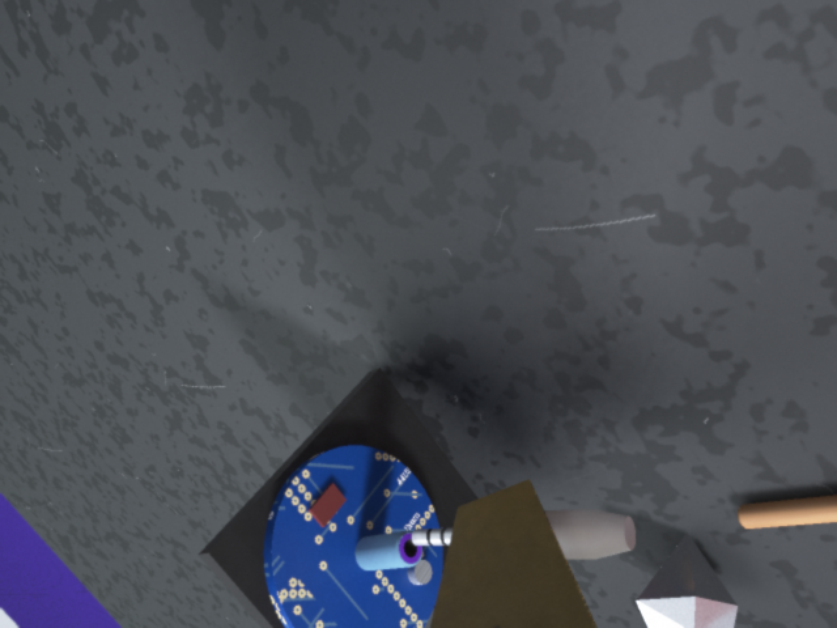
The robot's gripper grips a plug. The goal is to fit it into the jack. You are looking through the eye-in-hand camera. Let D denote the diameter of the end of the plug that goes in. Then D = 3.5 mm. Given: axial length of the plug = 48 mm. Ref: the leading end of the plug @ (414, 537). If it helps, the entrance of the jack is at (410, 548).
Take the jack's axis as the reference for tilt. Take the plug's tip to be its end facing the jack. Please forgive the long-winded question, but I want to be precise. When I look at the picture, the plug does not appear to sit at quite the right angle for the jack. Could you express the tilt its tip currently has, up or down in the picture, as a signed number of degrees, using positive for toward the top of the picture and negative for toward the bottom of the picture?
+5°

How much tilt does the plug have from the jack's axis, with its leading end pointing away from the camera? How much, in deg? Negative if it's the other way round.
-14

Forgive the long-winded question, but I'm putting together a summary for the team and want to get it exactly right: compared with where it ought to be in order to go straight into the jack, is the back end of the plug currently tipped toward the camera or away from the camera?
Away

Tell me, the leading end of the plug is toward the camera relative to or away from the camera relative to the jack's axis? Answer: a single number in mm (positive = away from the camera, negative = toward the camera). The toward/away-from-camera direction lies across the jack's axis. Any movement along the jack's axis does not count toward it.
1.2

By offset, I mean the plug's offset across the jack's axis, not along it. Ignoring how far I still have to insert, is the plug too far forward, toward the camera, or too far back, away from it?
It's too far back.
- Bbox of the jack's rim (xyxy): [403, 539, 417, 557]
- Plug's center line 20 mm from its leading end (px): (495, 535)
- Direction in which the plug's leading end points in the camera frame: [-0.81, 0.17, 0.55]
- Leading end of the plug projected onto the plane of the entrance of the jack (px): (413, 537)
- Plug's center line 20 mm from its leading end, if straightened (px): (480, 528)
